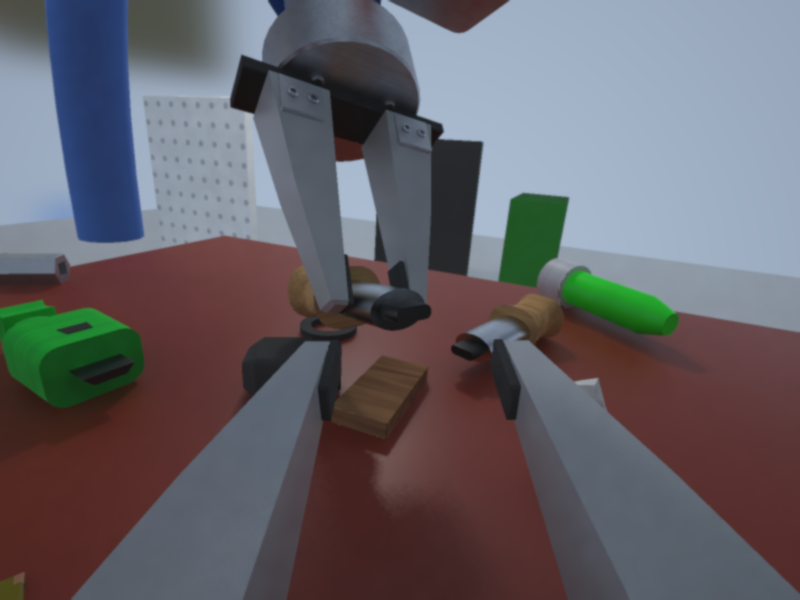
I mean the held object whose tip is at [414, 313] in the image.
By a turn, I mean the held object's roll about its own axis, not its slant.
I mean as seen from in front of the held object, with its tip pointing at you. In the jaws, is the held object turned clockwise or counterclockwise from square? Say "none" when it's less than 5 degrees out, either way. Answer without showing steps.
Counterclockwise

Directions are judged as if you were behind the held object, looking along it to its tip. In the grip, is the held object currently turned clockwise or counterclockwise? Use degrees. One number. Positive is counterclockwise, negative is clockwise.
-10.2
